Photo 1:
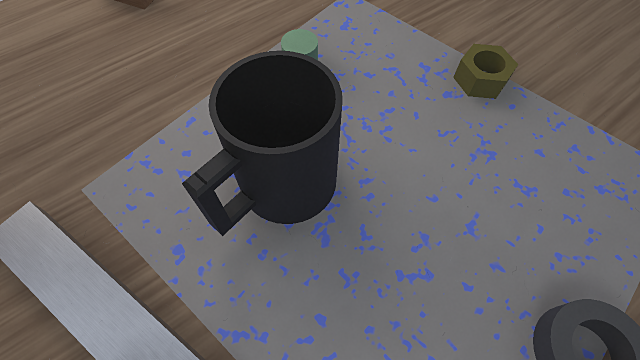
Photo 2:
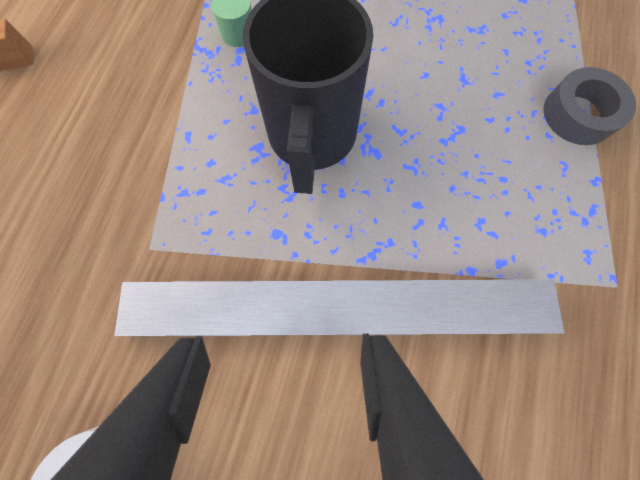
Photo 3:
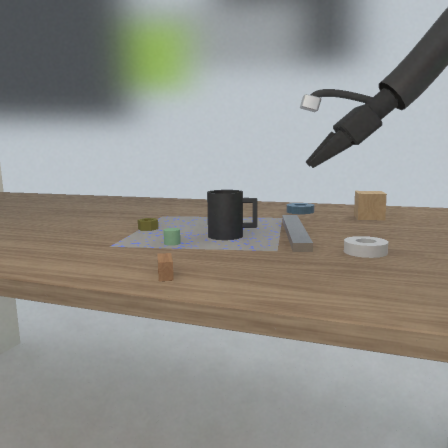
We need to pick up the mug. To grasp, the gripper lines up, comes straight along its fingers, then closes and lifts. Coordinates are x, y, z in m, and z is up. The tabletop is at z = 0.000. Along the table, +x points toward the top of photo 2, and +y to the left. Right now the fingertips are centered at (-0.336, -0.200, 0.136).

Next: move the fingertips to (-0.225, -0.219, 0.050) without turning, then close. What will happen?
A finger hits the mug on the way in.

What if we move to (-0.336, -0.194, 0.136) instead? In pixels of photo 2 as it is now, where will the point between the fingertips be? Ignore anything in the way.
(259, 349)

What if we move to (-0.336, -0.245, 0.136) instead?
(453, 349)

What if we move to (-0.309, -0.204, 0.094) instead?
(305, 274)

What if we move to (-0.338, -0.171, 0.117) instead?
(199, 353)
